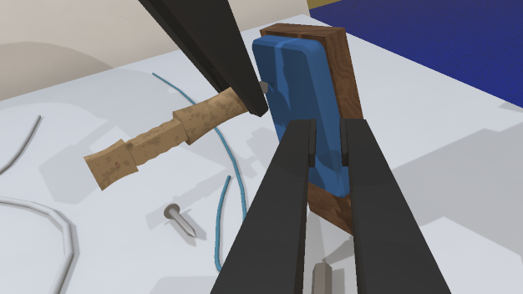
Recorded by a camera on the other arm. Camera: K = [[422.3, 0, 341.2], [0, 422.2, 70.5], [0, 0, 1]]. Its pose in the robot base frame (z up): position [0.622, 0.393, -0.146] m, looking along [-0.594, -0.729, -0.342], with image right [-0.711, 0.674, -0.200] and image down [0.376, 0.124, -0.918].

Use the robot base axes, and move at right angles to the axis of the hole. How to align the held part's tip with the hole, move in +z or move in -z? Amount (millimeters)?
1.5 mm -z
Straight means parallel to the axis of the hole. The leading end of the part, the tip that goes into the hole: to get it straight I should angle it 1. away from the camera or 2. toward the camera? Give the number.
1
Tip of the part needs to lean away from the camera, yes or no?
Yes
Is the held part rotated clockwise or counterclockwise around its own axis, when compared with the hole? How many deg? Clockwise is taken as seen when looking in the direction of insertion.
Can't tell exactly from this view: probably between 12 deg clockwise and 23 deg counterclockwise. A closer look or another angle would help.
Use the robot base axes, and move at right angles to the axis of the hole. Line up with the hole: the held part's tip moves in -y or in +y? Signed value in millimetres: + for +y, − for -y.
-0.4
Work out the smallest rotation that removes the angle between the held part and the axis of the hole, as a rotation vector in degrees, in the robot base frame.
[0, -2, 2]
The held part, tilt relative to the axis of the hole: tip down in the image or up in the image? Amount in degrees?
1 deg up
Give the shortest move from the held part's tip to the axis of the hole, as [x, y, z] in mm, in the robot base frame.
[0.0, -0.4, -1.5]
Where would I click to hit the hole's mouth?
x=270, y=85
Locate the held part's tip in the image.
x=265, y=85
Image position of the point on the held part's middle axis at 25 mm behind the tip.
x=214, y=111
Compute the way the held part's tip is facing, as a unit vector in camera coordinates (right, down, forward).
[0.73, -0.41, 0.55]
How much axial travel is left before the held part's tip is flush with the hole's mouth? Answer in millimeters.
2.6 mm
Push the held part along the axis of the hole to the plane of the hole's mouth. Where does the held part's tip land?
x=270, y=82
